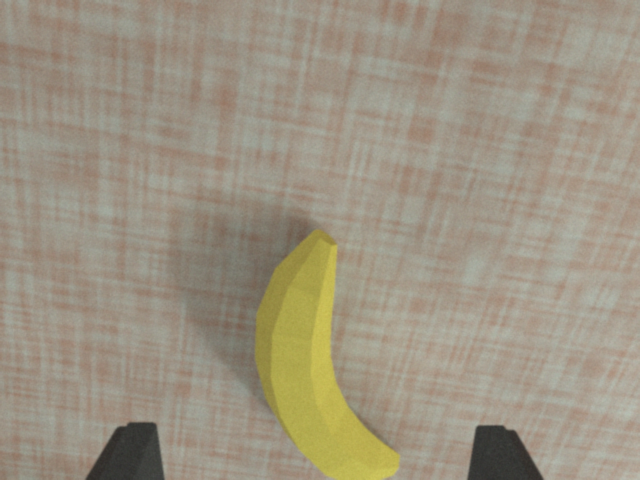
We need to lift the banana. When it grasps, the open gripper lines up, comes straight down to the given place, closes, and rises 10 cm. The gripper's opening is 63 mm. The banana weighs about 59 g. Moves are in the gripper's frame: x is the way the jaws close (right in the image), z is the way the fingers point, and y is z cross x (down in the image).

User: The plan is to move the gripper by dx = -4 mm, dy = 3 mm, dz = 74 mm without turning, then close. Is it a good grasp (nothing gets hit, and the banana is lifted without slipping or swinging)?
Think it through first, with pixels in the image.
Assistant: Open fingertips: [216, 295] and [398, 297]
Their height above the table: 32 mm
Way in: clear.
Between the pads: nothing. They close 9 mm short of it.
Answer: No.

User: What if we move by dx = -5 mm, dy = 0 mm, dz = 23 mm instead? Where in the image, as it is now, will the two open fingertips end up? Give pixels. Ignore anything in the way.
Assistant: [167, 387] and [421, 389]

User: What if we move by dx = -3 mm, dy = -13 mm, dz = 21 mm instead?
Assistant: [171, 345] and [439, 347]
